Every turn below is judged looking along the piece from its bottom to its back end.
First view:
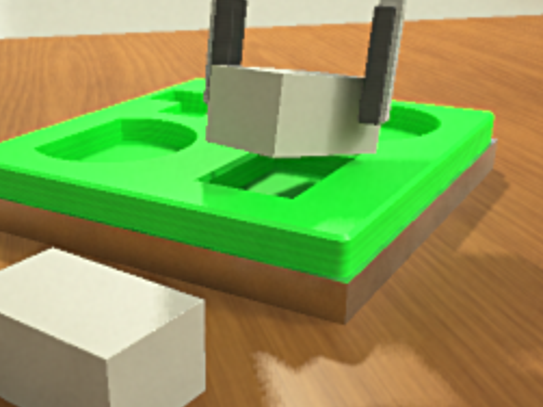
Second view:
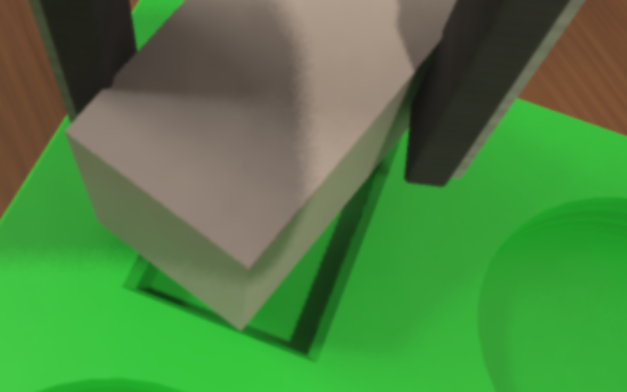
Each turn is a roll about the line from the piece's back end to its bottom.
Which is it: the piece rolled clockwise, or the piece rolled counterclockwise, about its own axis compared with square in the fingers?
counterclockwise
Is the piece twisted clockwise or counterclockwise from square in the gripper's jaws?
counterclockwise
